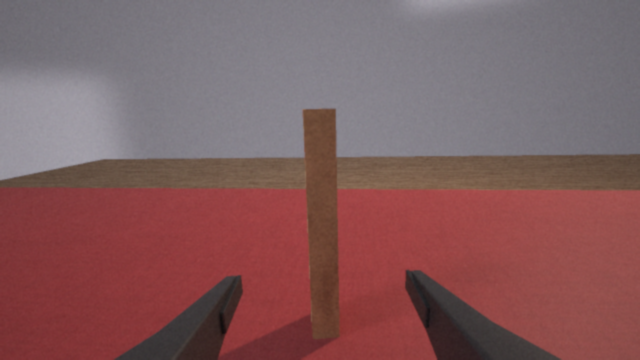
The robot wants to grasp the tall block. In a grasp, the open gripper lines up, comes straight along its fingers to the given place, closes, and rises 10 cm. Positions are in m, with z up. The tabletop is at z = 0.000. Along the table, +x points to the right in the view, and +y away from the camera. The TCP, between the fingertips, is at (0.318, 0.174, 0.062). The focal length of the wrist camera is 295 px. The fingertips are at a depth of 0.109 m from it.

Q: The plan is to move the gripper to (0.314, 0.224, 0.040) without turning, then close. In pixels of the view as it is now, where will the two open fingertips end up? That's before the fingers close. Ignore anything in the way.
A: (261, 265) and (370, 261)

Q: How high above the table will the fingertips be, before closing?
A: 0.040 m

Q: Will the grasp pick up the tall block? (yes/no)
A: yes

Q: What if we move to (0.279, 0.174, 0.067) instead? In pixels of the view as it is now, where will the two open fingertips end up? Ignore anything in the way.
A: (133, 274) and (297, 269)

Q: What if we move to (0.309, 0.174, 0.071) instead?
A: (215, 262) and (381, 257)

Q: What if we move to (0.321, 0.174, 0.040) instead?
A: (254, 331) and (409, 327)
